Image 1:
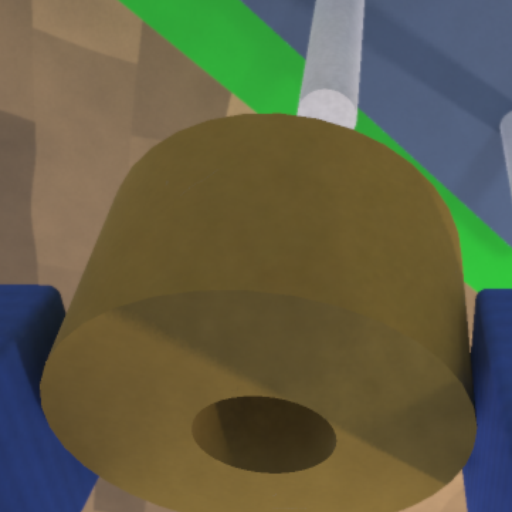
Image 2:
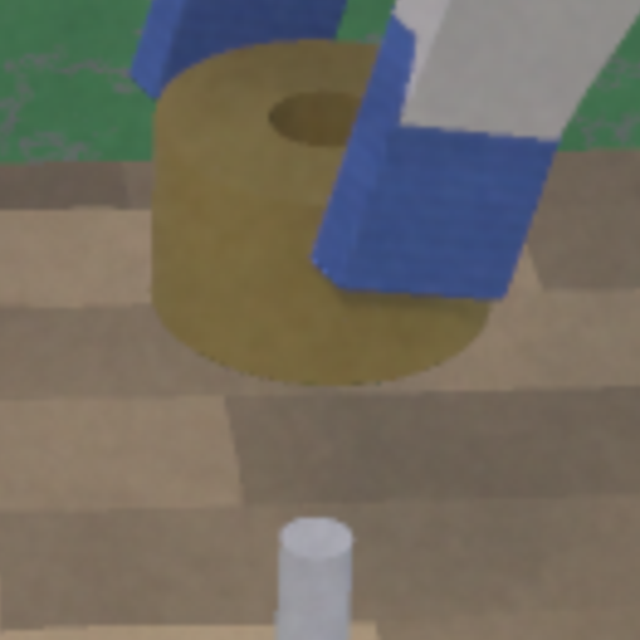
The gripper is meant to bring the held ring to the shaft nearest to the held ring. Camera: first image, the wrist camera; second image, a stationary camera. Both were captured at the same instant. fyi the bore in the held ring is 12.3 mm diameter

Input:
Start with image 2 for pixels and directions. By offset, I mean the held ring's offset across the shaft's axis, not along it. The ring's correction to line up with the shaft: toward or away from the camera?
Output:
Toward

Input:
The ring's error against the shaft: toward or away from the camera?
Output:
Away

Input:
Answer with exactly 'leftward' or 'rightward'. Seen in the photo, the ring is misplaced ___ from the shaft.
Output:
leftward

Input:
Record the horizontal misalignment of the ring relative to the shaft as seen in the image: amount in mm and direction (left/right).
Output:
0.7 mm left

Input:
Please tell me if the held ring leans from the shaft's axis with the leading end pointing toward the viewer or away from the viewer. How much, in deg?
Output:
0 deg
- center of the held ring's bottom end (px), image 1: (289, 266)
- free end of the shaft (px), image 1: (327, 116)
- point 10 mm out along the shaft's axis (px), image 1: (321, 161)
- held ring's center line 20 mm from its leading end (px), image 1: (266, 427)
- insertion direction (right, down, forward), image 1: [0.02, -0.77, 0.64]
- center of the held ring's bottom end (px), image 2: (320, 295)
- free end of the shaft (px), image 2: (316, 537)
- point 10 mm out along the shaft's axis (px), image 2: (320, 458)
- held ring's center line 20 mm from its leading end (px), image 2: (327, 128)
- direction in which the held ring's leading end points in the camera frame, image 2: [-0.03, 0.93, 0.35]
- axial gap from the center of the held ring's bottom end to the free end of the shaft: 0.0288 m
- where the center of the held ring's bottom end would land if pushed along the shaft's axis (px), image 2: (310, 526)
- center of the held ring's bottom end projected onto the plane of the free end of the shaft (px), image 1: (311, 114)
